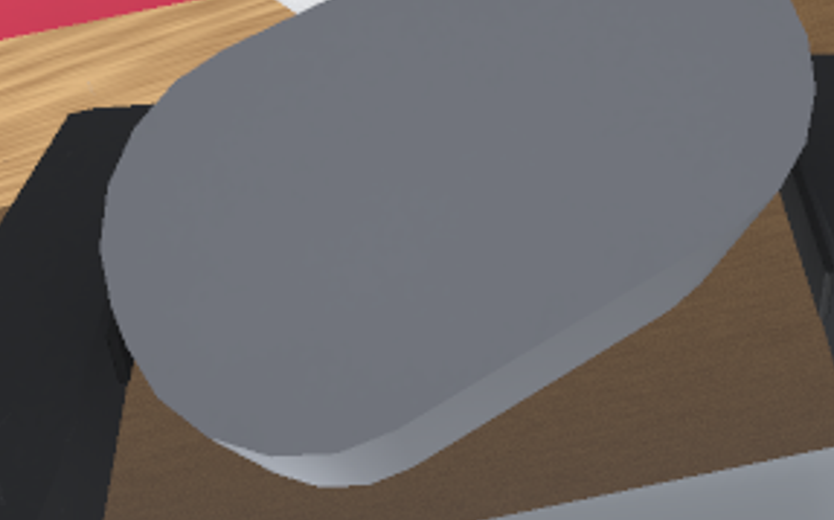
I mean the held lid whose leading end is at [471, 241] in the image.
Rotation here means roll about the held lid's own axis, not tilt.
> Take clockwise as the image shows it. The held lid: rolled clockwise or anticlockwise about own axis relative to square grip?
Anticlockwise

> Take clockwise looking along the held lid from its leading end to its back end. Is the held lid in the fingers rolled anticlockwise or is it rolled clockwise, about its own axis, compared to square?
Clockwise

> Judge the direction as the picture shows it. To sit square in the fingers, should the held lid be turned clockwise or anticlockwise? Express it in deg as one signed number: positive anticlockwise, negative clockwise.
-24

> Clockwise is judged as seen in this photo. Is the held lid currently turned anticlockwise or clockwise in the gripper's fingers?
Anticlockwise
